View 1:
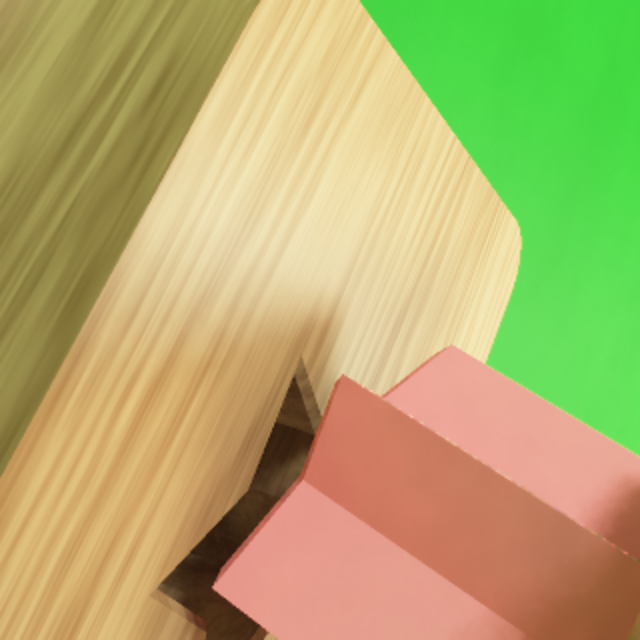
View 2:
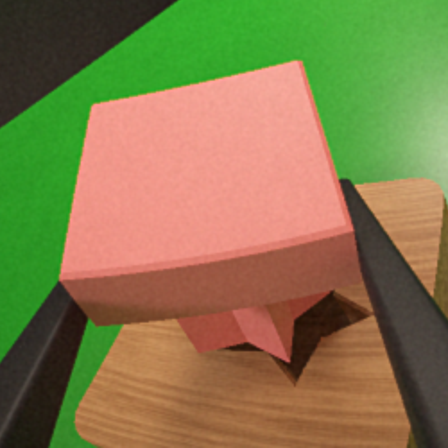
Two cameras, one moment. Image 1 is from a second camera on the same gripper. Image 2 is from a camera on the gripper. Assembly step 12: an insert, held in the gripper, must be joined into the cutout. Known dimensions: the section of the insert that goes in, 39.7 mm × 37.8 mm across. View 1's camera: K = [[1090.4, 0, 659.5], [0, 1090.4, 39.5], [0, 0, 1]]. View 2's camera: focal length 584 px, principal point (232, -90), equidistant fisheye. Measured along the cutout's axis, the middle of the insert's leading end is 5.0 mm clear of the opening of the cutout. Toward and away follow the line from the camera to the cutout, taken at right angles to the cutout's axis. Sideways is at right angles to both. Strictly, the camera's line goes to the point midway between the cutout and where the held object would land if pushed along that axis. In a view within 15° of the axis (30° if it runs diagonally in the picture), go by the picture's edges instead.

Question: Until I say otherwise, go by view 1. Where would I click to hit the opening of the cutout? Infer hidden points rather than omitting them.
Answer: (279, 537)
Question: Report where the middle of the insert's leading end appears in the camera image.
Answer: (339, 478)
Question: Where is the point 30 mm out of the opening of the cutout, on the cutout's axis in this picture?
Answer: (503, 620)
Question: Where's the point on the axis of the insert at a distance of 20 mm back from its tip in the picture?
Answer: (470, 567)
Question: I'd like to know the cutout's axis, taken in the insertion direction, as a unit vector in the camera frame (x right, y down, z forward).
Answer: [-0.95, -0.20, 0.25]
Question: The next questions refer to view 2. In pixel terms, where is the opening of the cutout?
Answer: (293, 314)
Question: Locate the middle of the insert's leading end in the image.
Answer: (257, 308)
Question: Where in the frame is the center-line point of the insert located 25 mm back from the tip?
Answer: (237, 261)
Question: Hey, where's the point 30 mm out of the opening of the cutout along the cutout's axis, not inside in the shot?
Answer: (248, 255)
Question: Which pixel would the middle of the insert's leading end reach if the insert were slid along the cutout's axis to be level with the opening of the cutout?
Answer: (264, 317)
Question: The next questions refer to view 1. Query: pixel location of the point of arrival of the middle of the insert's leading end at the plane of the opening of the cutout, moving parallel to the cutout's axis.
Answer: (304, 466)
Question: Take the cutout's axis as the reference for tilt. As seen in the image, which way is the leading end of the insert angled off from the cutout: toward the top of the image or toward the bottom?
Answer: top
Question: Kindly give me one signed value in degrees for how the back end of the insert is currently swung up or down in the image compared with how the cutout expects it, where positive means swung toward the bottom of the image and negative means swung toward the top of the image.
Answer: +12°
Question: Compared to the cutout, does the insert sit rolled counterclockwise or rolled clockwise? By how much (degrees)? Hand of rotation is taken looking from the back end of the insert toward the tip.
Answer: 24° counterclockwise
